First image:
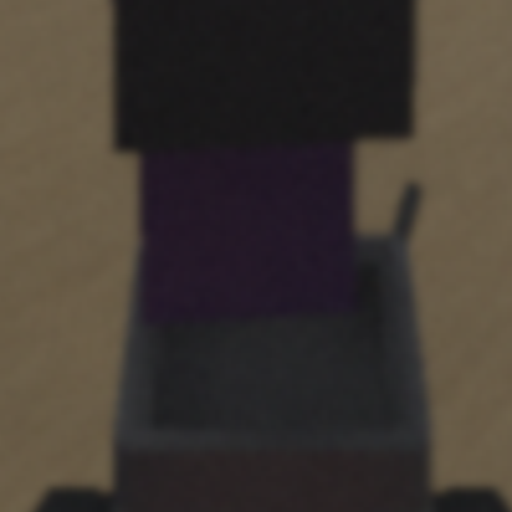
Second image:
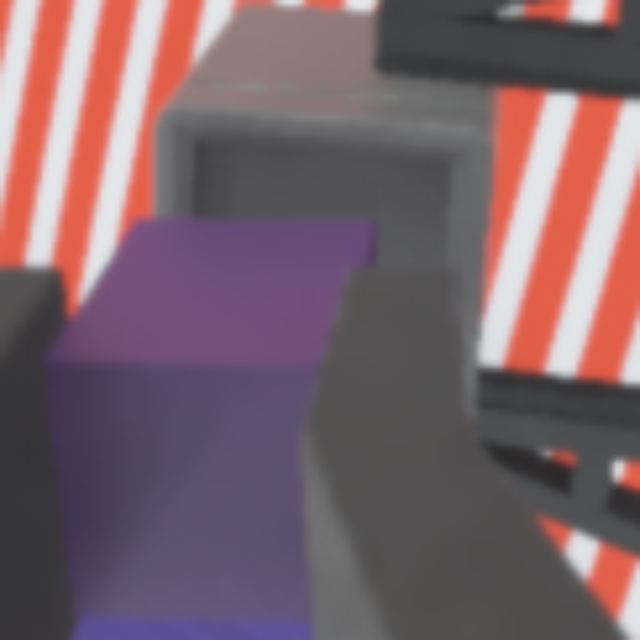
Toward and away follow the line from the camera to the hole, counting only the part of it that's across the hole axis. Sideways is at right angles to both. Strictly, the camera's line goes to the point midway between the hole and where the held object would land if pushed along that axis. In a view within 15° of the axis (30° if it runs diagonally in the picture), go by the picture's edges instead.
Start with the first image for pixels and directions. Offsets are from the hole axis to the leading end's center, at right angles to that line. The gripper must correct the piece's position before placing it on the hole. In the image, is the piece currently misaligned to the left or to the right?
To the left

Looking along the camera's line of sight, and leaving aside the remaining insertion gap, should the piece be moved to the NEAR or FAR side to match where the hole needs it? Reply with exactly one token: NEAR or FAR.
NEAR

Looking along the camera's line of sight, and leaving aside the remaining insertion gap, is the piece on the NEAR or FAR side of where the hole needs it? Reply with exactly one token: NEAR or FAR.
FAR

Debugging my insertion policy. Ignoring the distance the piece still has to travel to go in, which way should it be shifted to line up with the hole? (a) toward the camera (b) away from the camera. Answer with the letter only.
a

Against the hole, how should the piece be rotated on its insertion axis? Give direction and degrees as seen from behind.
Clockwise 5°

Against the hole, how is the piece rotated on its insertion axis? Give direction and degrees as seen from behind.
Anticlockwise 5°

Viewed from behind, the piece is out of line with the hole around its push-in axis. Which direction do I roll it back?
Clockwise
